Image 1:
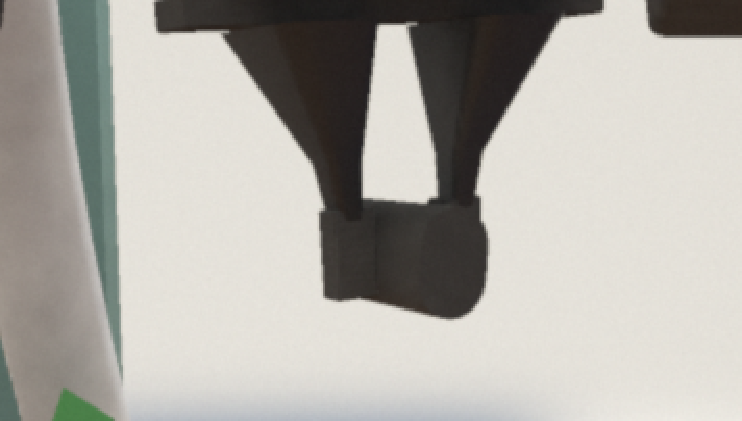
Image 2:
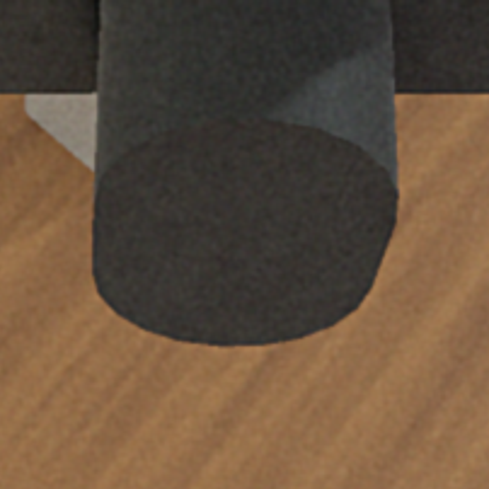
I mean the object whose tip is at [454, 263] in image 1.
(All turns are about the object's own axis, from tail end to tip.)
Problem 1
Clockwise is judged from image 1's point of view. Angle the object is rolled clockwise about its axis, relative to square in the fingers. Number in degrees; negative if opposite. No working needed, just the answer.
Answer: 6
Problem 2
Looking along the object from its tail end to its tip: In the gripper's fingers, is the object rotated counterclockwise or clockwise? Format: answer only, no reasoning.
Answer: counterclockwise
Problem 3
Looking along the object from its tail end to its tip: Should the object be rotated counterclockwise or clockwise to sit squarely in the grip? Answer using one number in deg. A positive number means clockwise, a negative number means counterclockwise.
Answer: 6
